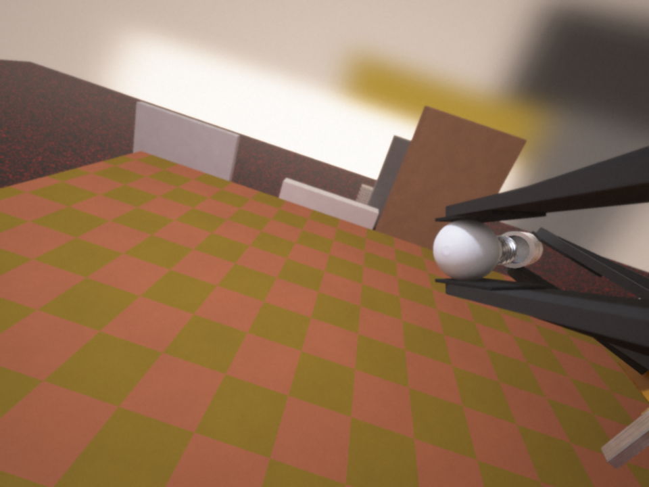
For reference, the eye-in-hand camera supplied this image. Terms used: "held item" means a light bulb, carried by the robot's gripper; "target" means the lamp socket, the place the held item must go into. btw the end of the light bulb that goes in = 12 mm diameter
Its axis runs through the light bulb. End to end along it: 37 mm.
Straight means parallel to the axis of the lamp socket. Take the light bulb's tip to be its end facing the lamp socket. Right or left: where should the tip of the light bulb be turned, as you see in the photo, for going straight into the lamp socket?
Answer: left

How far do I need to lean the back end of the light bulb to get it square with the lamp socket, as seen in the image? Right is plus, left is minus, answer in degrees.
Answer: 17°

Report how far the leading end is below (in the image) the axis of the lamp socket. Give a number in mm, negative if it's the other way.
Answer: 0.0

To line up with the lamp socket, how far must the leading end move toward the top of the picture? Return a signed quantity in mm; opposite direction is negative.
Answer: 0.0
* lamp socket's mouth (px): x=513, y=249
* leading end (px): x=503, y=250
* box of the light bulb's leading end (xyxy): [490, 236, 518, 264]
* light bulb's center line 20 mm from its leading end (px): x=474, y=250
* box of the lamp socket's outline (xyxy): [498, 235, 529, 263]
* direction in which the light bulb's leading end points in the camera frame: [0.82, 0.01, 0.57]
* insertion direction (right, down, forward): [0.61, 0.00, 0.79]

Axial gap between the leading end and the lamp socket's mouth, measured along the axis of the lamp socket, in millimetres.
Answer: Unclear when looking along the axis: about 13 to 32 mm. A look from the side would help.
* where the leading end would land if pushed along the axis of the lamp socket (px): x=512, y=249
